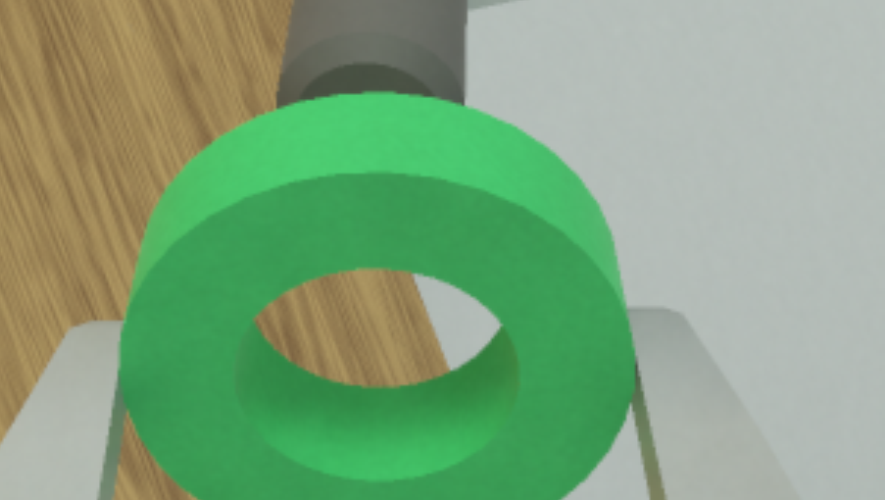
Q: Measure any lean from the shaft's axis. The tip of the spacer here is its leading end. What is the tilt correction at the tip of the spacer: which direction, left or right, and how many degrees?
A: Right, 2°
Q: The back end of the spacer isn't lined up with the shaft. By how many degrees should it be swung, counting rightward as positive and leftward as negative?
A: -2°
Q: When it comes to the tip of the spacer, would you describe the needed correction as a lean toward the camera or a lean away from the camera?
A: Toward
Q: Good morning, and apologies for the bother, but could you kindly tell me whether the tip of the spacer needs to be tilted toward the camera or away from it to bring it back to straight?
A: Toward
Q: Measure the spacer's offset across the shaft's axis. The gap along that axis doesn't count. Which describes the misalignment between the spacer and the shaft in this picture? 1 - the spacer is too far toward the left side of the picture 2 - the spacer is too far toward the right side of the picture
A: 2
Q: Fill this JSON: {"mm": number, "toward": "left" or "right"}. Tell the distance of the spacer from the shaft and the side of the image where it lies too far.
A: {"mm": 2.1, "toward": "right"}
